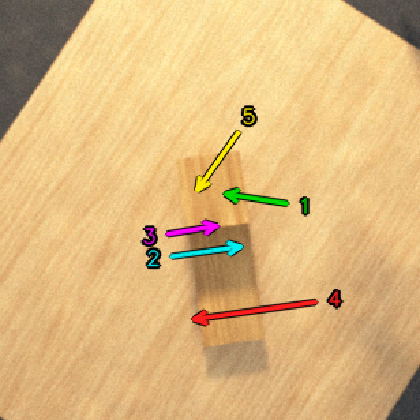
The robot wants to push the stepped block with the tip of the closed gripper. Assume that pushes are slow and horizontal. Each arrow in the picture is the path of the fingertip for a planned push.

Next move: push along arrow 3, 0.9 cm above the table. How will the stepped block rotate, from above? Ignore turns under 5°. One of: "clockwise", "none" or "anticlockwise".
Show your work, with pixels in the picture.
The push goes from [168, 234] to [216, 226].
In the picture, it goes mostly right.
The center of mass is at [218, 225].
The push's line passes through the center of mass.
Pushing right, through the center of mass, slides it with almost no turn.
Answer: none
